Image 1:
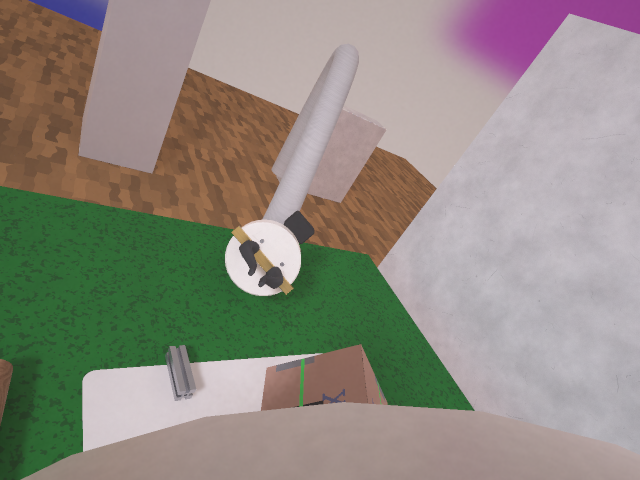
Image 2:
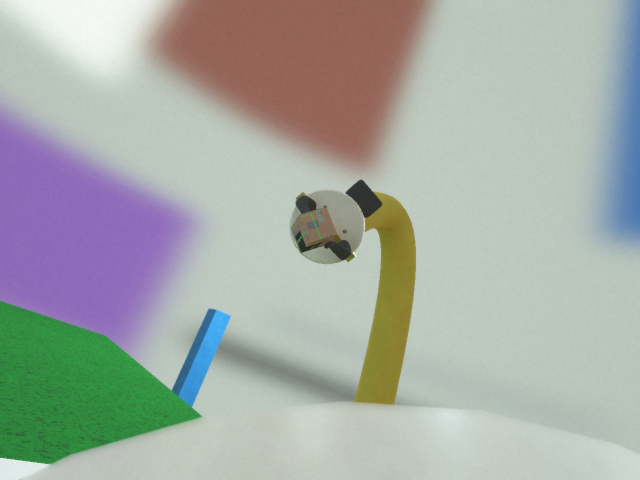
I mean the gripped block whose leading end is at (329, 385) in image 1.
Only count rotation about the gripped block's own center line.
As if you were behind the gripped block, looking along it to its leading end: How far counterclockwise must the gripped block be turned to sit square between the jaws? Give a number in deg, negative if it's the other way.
-19
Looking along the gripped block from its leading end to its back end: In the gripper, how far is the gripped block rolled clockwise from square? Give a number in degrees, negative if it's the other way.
19
